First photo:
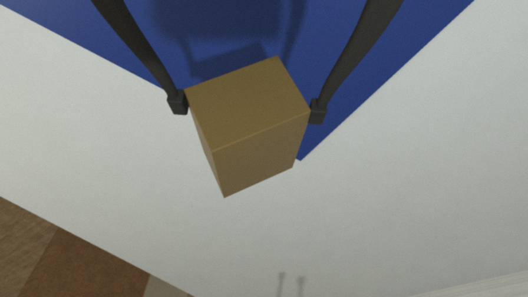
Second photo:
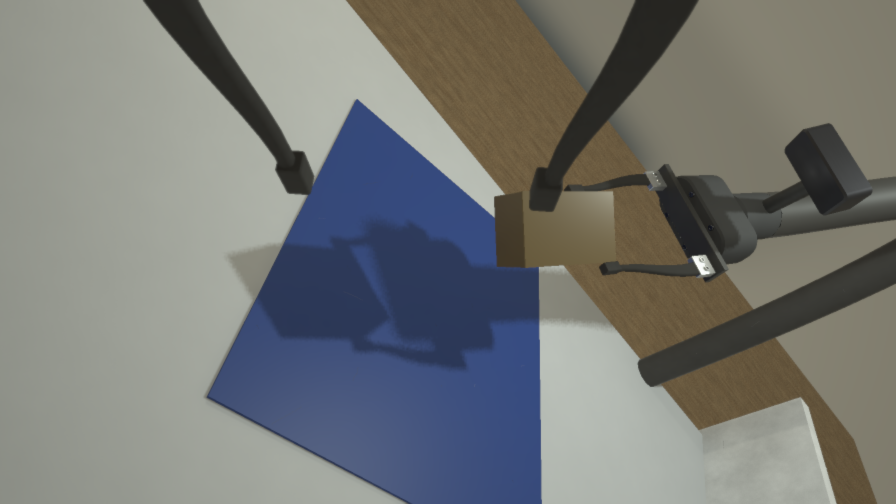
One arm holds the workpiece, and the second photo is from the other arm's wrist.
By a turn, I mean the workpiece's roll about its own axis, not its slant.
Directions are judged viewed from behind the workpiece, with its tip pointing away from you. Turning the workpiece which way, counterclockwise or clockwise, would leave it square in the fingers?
clockwise
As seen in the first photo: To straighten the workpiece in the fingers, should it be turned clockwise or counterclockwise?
clockwise
